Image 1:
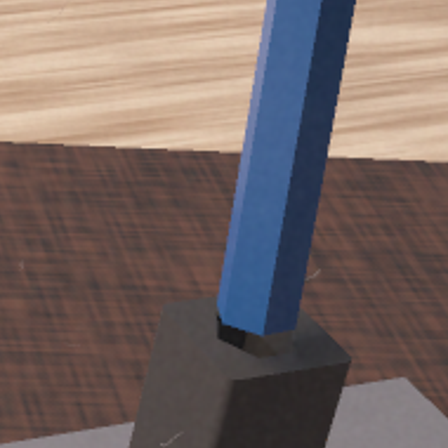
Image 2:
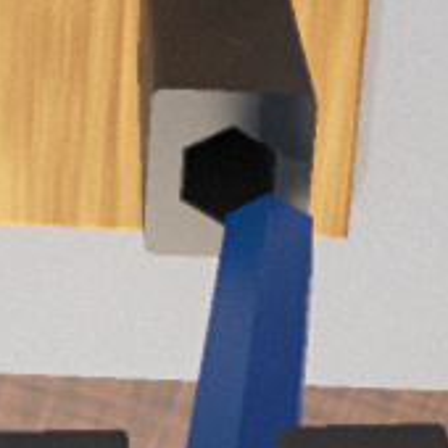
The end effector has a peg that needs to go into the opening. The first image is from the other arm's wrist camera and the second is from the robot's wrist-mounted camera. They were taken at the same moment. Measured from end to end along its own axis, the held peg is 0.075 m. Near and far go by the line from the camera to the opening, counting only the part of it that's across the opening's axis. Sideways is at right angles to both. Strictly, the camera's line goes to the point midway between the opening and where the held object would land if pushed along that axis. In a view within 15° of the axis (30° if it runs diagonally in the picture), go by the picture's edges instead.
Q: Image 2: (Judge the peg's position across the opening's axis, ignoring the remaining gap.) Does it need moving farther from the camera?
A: No.
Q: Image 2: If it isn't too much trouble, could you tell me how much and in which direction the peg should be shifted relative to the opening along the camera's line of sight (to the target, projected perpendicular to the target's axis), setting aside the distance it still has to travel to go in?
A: 4.1 mm toward the camera
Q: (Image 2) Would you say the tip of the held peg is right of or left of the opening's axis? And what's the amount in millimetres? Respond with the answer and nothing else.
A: 2.6 mm right
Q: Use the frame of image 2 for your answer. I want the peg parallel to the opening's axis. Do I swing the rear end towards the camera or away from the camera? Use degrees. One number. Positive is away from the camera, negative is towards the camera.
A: 2
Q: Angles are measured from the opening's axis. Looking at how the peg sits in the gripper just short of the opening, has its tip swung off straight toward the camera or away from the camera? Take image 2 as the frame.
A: Its tip has swung 2° away from the camera.
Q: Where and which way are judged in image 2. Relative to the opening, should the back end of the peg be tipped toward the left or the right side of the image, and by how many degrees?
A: Toward the right side, 7 degrees
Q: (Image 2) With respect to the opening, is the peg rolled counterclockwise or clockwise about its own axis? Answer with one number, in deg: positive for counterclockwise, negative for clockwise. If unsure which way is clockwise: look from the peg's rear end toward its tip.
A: 5
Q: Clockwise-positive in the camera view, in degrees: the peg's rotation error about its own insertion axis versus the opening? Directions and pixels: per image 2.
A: -5°
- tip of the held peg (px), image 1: (255, 316)
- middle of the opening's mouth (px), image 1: (256, 332)
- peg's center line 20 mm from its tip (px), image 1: (287, 133)
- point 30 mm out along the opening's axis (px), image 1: (325, 77)
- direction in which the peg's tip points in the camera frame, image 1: [-0.04, 0.91, 0.41]
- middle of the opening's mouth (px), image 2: (229, 176)
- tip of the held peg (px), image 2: (270, 239)
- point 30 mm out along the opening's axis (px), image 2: (252, 347)
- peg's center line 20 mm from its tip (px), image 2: (256, 353)
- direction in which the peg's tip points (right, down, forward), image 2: [0.10, -0.30, 0.95]
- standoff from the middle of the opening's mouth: 4.7 mm
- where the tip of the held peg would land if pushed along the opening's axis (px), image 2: (266, 214)
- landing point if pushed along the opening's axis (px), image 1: (245, 354)
